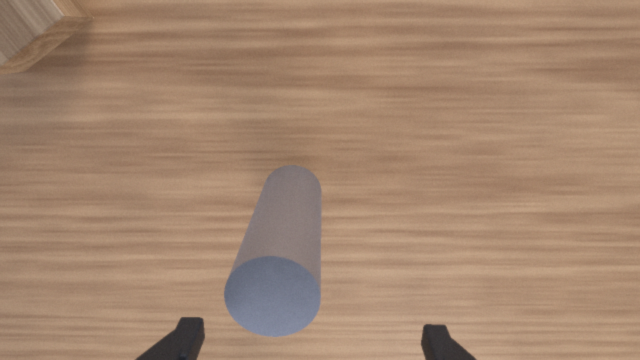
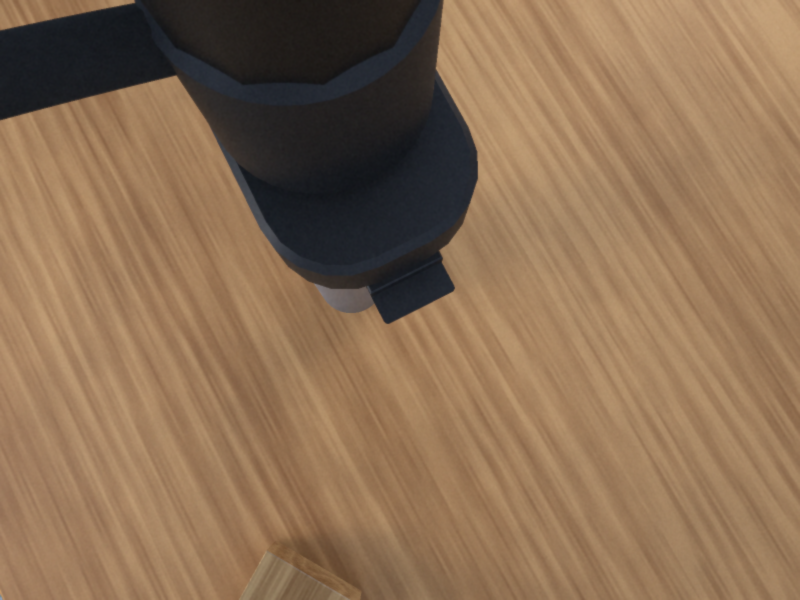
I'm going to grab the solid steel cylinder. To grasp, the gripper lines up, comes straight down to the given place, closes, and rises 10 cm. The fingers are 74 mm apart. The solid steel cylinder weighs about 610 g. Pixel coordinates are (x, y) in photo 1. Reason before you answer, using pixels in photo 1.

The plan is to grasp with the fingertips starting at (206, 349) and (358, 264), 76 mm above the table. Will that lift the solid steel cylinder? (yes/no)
Way in: clear.
The fingers overlap it by 18 mm from their tips.
They only catch its edge, so the first finger pushes it aside.
Answer: no
